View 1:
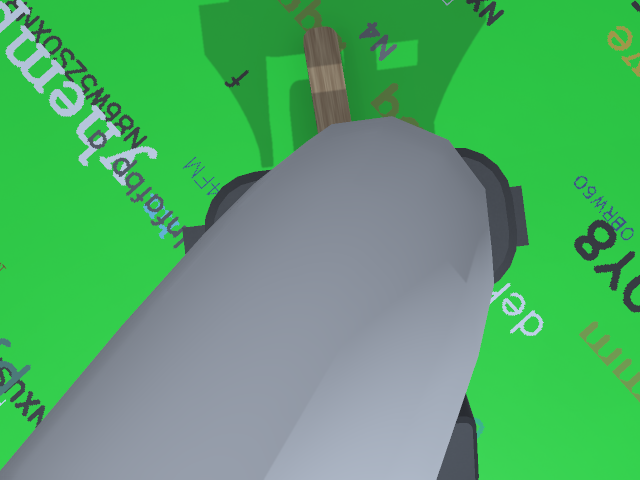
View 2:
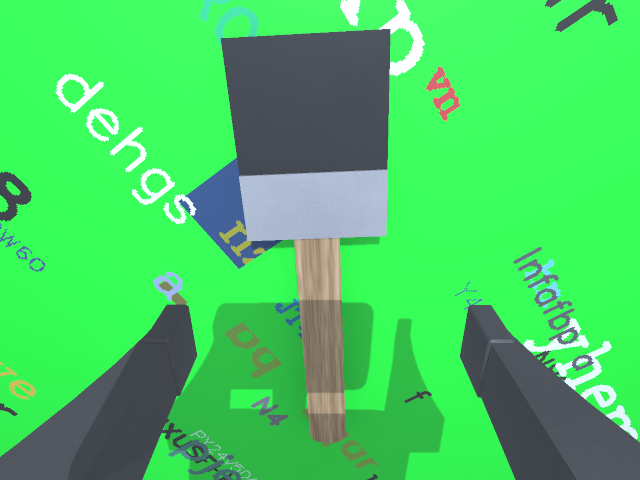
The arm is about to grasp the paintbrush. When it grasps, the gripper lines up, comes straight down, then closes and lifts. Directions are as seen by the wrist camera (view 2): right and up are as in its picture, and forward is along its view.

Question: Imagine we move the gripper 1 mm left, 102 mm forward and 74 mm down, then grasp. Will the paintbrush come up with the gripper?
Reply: Yes
